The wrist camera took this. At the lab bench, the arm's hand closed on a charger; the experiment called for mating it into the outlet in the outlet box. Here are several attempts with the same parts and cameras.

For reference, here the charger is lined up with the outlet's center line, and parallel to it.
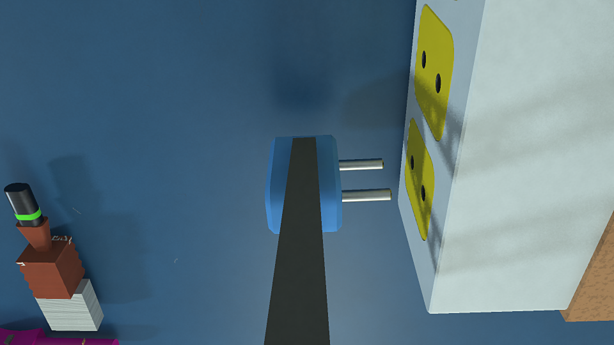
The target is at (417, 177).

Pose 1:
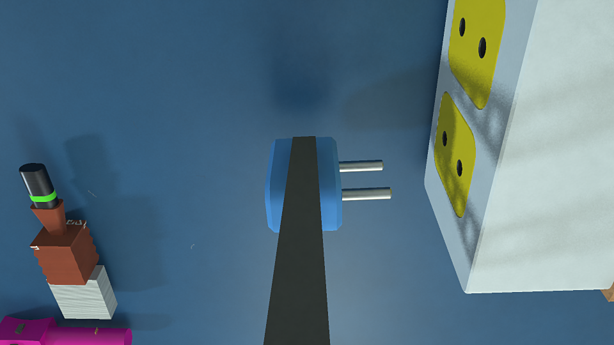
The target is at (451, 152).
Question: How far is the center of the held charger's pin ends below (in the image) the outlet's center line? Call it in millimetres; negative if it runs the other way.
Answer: 8
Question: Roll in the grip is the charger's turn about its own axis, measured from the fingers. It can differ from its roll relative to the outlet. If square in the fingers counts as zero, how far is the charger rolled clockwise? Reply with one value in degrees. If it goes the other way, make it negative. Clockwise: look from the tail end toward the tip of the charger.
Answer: -4
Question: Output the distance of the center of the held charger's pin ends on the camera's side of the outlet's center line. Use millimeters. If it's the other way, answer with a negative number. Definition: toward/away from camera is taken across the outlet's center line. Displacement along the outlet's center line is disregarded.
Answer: -6
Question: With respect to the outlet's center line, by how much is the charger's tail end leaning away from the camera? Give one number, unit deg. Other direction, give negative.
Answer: 0
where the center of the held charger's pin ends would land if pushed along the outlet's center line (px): (447, 176)

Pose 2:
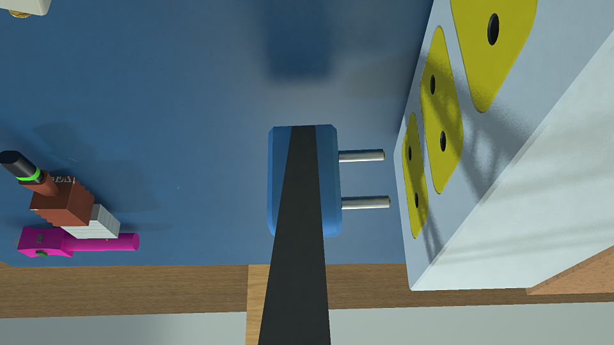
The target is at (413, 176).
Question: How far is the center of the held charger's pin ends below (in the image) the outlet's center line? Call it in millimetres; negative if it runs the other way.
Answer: 0
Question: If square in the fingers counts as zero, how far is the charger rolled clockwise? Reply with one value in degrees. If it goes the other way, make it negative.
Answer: 28
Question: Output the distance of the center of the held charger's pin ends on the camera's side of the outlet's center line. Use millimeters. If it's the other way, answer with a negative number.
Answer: 0
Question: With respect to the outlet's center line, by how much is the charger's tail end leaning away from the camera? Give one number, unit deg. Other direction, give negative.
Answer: -1
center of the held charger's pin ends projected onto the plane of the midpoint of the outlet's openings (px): (413, 176)

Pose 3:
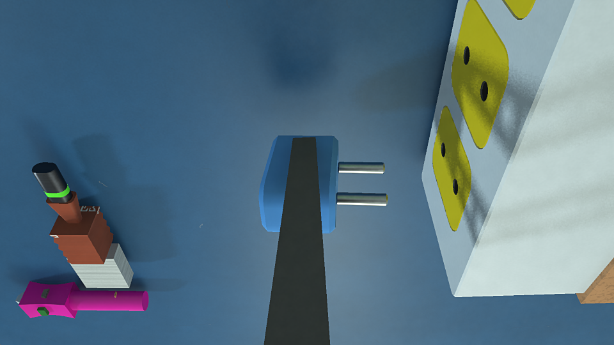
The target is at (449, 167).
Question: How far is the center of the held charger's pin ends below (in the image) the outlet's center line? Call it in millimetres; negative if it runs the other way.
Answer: 5
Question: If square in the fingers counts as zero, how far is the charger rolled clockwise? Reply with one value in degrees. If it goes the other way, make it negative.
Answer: 0
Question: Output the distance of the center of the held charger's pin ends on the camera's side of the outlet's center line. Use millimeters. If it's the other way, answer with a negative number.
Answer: 4
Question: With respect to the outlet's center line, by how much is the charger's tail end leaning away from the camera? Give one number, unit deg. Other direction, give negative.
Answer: 4
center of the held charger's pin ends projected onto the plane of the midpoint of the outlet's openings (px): (452, 180)

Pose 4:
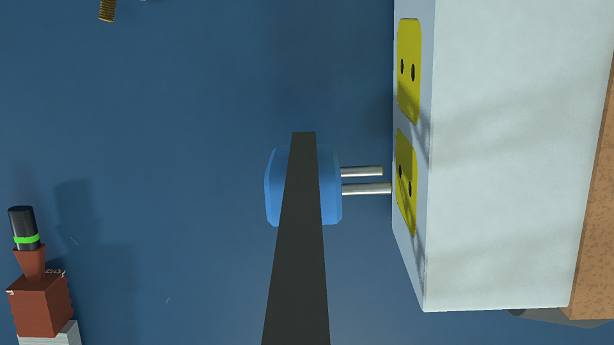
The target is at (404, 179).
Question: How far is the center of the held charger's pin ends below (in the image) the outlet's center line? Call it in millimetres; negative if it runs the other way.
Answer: -1
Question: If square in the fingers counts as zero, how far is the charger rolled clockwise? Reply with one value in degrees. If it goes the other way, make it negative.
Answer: -17
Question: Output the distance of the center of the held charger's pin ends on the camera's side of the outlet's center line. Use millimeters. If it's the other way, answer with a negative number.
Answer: 5
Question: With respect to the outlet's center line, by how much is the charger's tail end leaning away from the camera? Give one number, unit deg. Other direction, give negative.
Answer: -1
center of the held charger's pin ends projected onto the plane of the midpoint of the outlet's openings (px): (407, 177)

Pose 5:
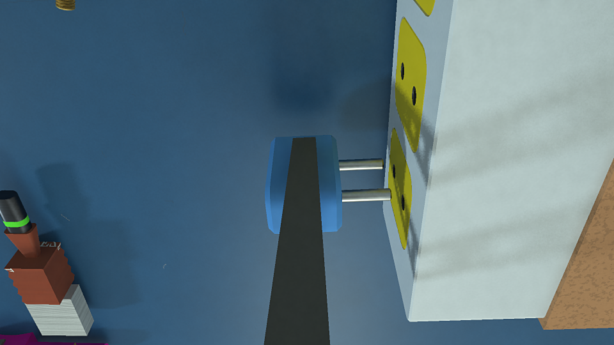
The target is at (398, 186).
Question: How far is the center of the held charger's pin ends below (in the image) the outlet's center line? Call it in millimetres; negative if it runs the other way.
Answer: -3
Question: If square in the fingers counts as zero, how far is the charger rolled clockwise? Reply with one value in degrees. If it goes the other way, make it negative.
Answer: 0
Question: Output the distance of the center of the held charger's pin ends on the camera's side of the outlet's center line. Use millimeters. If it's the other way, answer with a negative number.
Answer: 2
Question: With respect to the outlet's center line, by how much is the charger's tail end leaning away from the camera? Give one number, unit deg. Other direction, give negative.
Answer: 0
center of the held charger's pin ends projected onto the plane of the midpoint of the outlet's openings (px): (398, 177)

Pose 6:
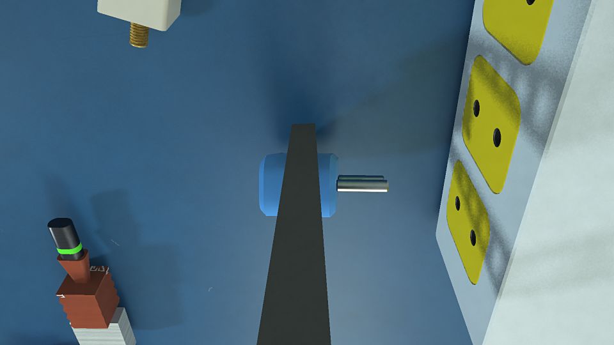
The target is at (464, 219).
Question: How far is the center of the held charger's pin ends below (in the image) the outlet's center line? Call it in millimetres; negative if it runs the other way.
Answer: -14
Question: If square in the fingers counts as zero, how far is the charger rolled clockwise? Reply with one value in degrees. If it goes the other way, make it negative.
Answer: -31
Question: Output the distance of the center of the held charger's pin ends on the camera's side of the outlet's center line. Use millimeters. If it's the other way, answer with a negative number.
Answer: 5
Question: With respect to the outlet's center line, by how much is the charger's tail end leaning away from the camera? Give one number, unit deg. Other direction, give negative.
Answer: 4
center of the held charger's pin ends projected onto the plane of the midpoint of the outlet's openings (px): (467, 180)

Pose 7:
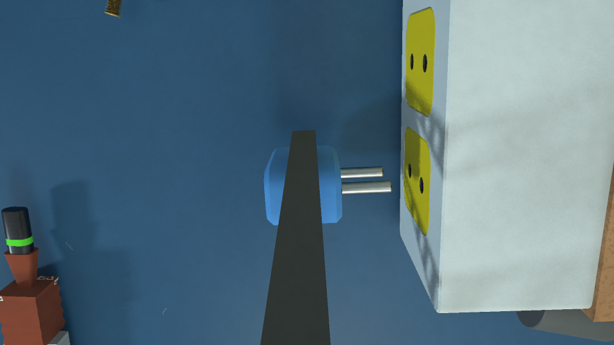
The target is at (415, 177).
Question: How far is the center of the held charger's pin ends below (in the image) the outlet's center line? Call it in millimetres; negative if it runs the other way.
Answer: 0
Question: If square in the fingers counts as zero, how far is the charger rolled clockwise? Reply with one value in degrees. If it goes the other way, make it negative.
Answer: -20
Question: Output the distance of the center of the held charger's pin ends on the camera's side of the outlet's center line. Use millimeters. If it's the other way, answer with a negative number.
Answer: 0
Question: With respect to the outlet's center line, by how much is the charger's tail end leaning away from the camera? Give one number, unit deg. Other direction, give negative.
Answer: 0
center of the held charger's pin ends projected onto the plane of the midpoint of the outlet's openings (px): (415, 177)
